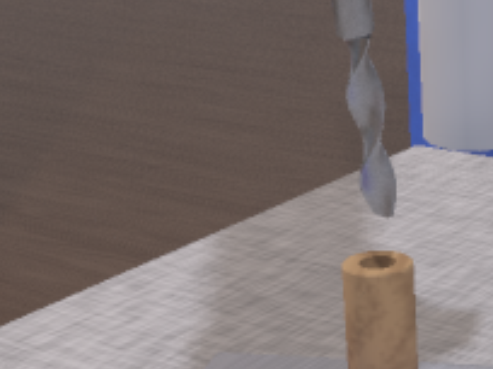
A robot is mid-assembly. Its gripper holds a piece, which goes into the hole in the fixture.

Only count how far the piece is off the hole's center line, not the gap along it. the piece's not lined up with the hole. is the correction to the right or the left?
to the left
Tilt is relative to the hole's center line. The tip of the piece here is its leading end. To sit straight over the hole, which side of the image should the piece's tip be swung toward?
Left
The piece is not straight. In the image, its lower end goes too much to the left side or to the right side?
right
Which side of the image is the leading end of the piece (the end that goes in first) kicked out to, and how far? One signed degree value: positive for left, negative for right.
-5°
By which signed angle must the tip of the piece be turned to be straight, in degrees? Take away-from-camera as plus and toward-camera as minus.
-10°
